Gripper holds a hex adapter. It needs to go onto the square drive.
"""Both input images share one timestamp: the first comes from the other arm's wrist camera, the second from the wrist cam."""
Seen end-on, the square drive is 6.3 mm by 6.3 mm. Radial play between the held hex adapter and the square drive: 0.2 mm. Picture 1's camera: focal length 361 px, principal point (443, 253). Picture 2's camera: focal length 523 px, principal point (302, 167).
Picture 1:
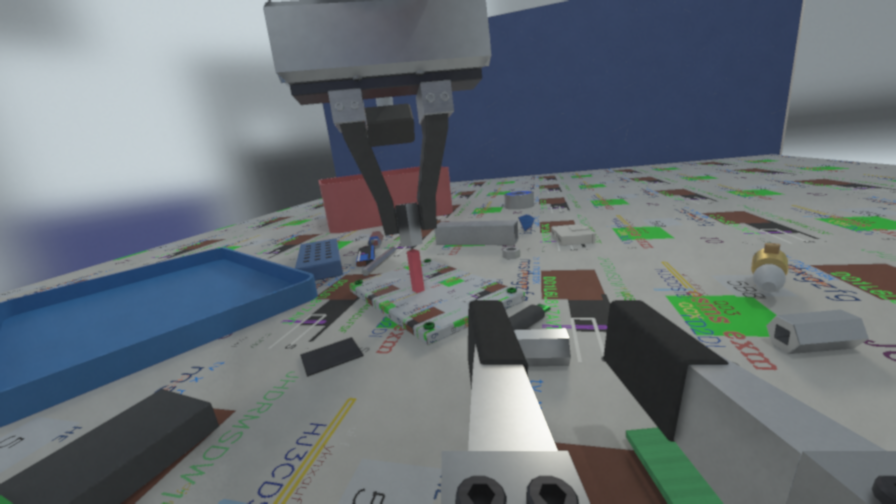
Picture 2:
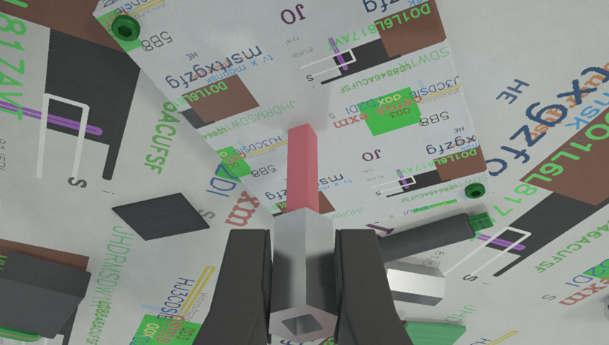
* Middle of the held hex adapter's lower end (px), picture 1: (412, 244)
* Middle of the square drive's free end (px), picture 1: (412, 250)
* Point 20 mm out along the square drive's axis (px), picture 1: (408, 219)
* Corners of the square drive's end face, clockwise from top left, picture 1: (407, 250), (414, 248), (418, 250), (411, 252)
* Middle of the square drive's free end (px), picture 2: (302, 214)
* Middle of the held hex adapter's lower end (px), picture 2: (302, 227)
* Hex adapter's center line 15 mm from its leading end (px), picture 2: (302, 280)
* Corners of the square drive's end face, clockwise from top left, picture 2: (288, 211), (307, 206), (316, 217), (297, 222)
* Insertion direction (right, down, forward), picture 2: [0.00, -0.77, 0.64]
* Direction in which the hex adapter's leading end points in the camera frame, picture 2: [0.00, -0.69, 0.72]
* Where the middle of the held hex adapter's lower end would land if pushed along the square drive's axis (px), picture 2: (302, 214)
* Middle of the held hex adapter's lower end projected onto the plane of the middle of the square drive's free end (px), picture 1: (412, 250)
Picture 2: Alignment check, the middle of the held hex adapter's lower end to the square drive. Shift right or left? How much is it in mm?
0.0 mm
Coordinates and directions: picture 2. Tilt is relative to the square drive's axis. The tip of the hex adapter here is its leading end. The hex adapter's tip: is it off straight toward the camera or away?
Away, by 6°.
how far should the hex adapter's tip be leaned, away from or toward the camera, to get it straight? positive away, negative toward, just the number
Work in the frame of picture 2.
-6°
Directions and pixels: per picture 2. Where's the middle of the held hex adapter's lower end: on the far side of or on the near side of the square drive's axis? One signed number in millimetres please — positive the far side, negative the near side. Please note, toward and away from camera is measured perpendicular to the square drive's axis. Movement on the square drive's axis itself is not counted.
0.0
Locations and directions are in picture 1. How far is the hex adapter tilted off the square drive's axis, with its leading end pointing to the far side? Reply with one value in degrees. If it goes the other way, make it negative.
-6
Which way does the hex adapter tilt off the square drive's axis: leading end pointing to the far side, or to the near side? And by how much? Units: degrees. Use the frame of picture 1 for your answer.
6° to the near side
